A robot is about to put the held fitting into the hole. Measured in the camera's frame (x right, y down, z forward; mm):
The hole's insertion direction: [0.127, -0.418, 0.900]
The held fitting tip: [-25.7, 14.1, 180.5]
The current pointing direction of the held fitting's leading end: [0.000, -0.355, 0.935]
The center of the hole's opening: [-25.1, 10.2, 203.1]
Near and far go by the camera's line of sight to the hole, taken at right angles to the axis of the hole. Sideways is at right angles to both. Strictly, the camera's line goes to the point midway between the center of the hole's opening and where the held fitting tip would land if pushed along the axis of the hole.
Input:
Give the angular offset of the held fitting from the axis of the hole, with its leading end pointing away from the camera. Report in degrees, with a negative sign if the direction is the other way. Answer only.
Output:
7.0

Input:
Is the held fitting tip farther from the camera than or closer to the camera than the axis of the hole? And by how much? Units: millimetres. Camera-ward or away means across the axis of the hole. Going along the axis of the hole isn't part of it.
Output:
6.4 mm closer

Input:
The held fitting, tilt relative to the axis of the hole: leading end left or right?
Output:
Left
